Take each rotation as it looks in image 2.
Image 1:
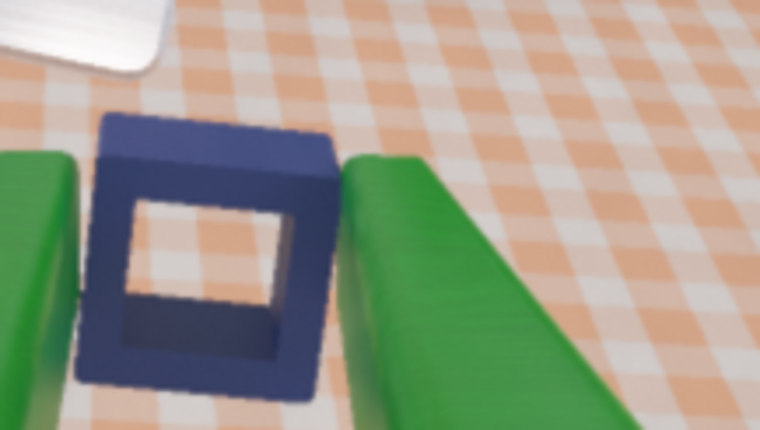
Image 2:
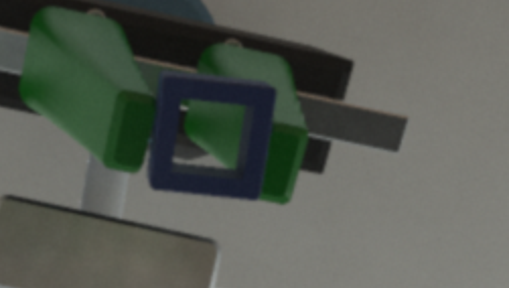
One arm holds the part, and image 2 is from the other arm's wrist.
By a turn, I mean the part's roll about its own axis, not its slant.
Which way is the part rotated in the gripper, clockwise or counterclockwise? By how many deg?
Counterclockwise, 6°

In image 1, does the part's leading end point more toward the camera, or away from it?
Away

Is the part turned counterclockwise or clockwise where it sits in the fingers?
Counterclockwise
